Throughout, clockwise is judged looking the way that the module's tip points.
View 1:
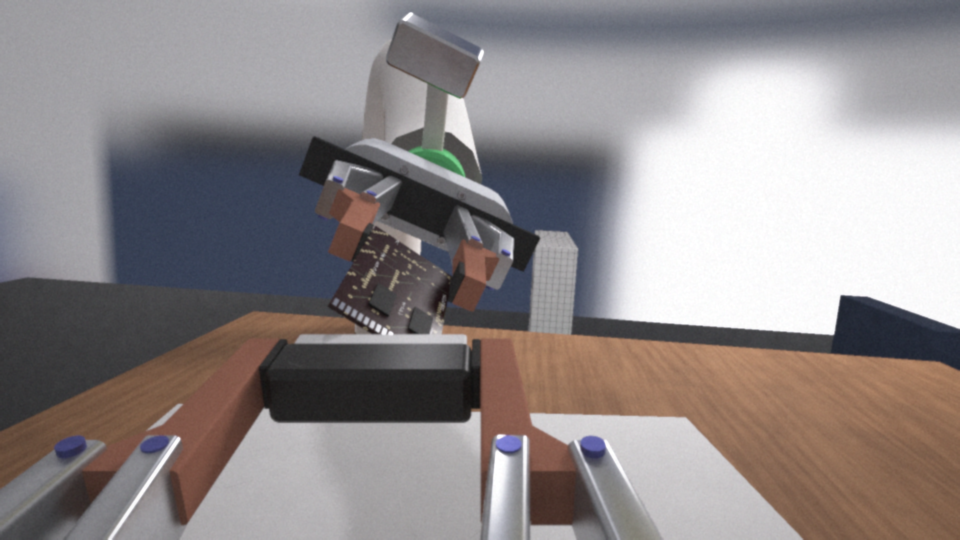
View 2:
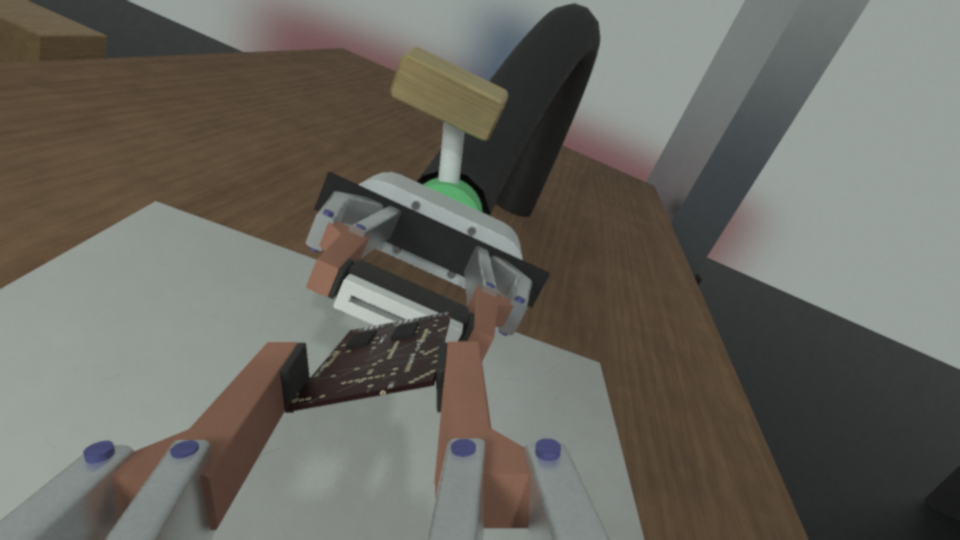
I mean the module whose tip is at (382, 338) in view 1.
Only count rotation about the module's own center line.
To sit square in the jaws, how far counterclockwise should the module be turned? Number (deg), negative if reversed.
-11
